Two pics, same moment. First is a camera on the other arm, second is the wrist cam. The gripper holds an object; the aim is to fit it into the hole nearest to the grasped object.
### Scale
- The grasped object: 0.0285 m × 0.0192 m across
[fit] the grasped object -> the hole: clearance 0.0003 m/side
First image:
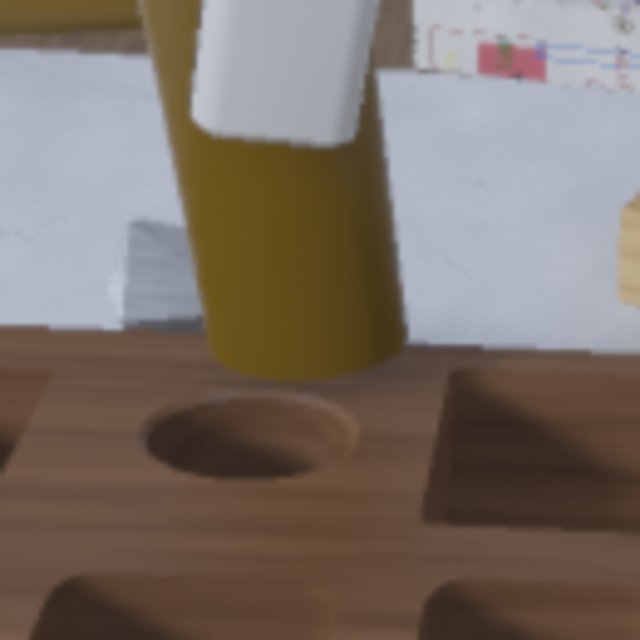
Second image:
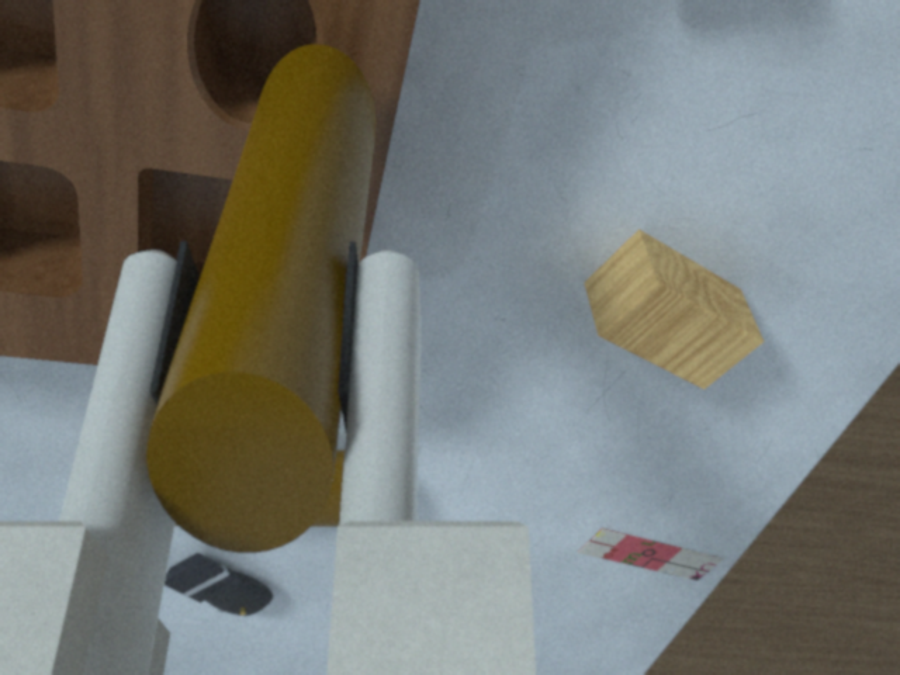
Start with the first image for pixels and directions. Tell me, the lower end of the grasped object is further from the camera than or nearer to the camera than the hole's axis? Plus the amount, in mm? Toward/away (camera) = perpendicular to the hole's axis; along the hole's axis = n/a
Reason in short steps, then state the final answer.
The first image: tip at (309, 338), hole at (250, 433)
The second image: tip at (316, 127), hole at (255, 49)
Let g be the gap along the axis, d the offset away from the first image's camera, and s the offset to the right in the first image
s ≈ 9.4 mm
In the first image it looks 12.6 mm out along the axis: 0.81 g + 0.59 d - 0.01 s = 12.6
In the second image it looks 11.5 mm across the axis (right is positive): 0.96 d + 0.29 s = 11.5
Solving: g = 9.0 mm, d = 9.1 mm
=> Further, 9.1 mm

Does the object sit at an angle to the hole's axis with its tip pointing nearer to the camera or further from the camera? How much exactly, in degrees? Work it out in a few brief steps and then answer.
Tip at (309, 338)
30 mm back along its center line: (281, 163)
If it were straight, that would be at (295, 154)
The difference has a component of 7.5 px nearer to the camera
At about 3.53 px/mm, that's 7.5 / 3.53 = 2.1 mm
Its rear end leans asin(2.1 / 30) = 4° that way, so its tip points further from the camera
=> Further, 4°

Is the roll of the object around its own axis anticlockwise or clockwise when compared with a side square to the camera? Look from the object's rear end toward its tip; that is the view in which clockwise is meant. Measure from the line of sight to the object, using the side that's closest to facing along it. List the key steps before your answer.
Across its tip, its midline runs from (211, 341) to (407, 336)
Square to the camera, that would run from (210, 354) to (406, 323)
So it's rolled about 12° clockwise
=> Clockwise

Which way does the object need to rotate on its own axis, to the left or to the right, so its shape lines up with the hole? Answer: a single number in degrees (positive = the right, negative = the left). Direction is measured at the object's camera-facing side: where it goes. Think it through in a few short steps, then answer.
Across its tip, its midline runs from (211, 341) to (407, 336)
Matched to the hole, that would run from (212, 337) to (406, 339)
So it's rolled about 3° to the right
=> -3

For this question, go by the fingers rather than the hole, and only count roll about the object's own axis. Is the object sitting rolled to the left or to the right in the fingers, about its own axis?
Left

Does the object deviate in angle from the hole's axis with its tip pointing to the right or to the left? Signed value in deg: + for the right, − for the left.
4

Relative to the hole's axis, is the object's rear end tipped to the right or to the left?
Left

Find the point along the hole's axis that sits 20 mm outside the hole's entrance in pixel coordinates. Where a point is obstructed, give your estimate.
(238, 314)

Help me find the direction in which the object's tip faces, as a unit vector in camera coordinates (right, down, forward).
[0.00, 0.78, 0.62]

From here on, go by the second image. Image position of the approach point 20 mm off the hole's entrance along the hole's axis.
(245, 114)

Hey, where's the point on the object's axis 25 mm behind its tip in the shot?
(298, 211)

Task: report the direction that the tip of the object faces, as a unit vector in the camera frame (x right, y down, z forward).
[0.00, -0.65, 0.76]

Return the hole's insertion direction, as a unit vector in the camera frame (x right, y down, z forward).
[-0.07, -0.70, 0.71]

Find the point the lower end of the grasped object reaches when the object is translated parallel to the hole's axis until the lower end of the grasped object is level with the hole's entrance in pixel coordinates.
(318, 98)

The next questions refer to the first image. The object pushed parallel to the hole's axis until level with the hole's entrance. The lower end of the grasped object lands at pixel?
(313, 390)

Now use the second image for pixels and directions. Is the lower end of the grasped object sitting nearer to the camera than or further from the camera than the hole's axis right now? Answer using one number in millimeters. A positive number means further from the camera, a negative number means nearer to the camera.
7.1
